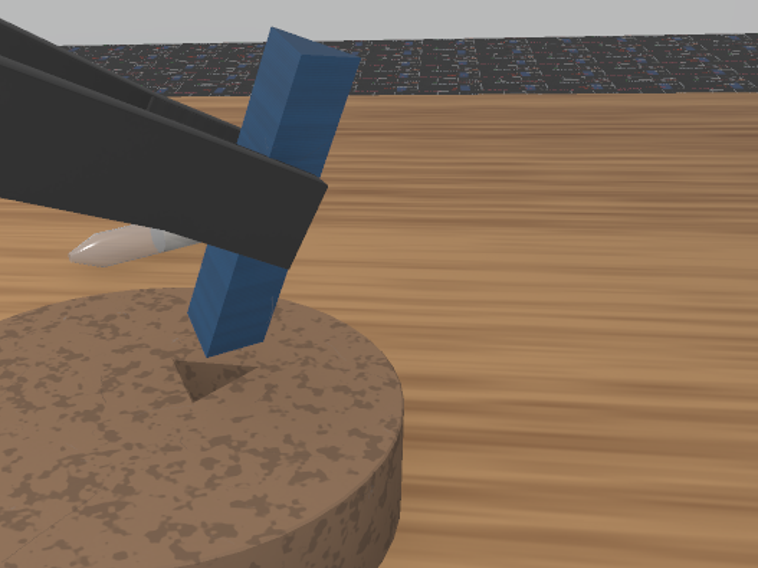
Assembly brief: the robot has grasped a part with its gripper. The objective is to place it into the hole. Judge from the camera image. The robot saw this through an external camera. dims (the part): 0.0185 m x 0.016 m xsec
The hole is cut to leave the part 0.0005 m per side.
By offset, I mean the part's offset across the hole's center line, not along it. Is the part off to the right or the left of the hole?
It's off to the right.

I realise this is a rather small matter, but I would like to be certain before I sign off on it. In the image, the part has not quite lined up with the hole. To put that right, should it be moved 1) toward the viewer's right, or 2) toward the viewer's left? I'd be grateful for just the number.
2

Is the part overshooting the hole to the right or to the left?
right

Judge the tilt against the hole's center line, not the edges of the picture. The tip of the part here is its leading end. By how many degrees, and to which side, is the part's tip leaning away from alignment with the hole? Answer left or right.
19 degrees, left

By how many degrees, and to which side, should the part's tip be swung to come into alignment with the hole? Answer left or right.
19 degrees, right

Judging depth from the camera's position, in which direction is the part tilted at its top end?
Toward the camera's position

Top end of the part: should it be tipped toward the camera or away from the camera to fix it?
away

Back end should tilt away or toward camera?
away
